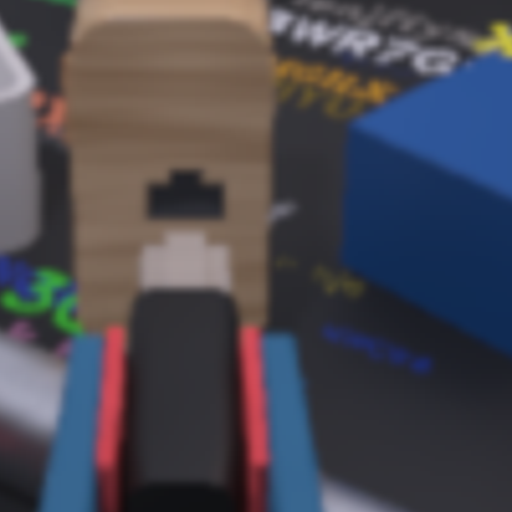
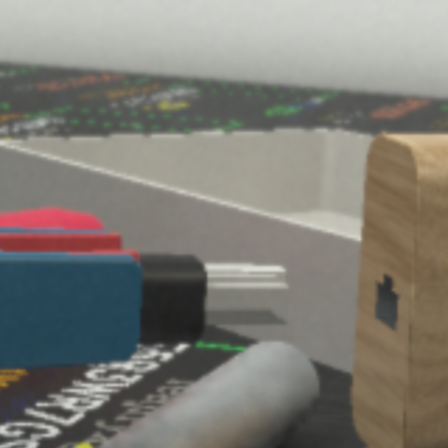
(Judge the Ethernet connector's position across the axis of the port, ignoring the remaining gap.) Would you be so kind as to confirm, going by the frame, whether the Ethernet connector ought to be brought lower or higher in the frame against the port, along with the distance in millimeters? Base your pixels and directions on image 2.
Lower, 1.7 mm
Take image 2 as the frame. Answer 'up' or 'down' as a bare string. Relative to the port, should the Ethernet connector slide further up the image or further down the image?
down
